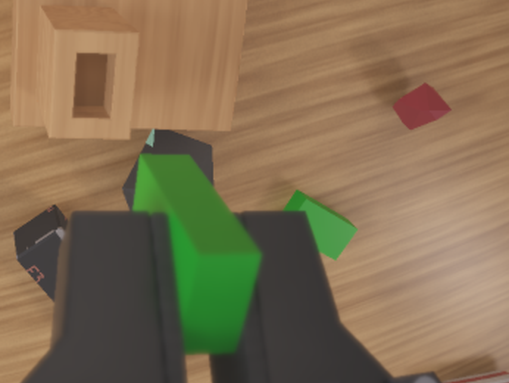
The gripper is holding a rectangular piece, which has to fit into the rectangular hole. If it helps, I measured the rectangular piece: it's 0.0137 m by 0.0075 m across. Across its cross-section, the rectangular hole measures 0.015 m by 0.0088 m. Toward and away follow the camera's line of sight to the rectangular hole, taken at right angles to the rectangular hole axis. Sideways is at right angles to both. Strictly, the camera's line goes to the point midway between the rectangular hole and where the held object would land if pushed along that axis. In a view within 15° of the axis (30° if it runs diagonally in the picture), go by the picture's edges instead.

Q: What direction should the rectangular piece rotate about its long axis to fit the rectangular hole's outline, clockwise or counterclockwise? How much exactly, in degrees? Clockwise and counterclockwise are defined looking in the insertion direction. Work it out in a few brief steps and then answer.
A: Across its tip, its midline runs from [134, 197] to [182, 197]
Matched to the rectangular hole, that would run from [134, 197] to [182, 197]
So it's rolled about 0°
Final answer: 0°
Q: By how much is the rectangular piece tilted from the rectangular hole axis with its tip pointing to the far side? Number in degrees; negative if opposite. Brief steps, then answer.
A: Tip at [158, 197]
20 mm back along its center line: [199, 271]
If it were straight, that would be at [199, 271]
The difference has a component of 0.0 px to the far side
At about 6.45 px/mm, that's 0.0 / 6.45 = 0.0 mm
Its back end leans asin(0.0 / 20) = 0° that way
Final answer: 0
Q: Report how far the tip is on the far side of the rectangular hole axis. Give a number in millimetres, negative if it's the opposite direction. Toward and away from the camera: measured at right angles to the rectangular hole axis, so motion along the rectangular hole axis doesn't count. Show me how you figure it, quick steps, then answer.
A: Tip at [158, 197], rectangular hole at [94, 86]
Gap along the axis ≈ 55.2 mm
Pushed straight in, it lands at [93, 86]
Its miss has a component of 0.5 px to the near side
Scale that way ≈ 4.27 px/mm
Offset = 0.5 / 4.27 = 0.1 mm
Final answer: -0.1
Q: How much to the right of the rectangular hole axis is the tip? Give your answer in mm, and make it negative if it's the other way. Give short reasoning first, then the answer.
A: Tip at [158, 197], rectangular hole at [94, 86]
Gap along the axis ≈ 55.2 mm
Pushed straight in, it lands at [93, 86]
Its miss has a component of 0.6 px left
Scale that way ≈ 4.49 px/mm
Offset = 0.6 / 4.49 = 0.1 mm
Final answer: -0.1
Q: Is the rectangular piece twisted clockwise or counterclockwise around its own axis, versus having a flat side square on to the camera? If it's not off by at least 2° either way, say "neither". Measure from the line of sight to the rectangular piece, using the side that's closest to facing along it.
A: clockwise
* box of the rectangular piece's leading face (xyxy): [129, 154, 189, 238]
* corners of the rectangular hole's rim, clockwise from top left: [76, 52], [116, 54], [110, 118], [72, 118]
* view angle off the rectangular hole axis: 20°
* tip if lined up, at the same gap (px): [160, 197]
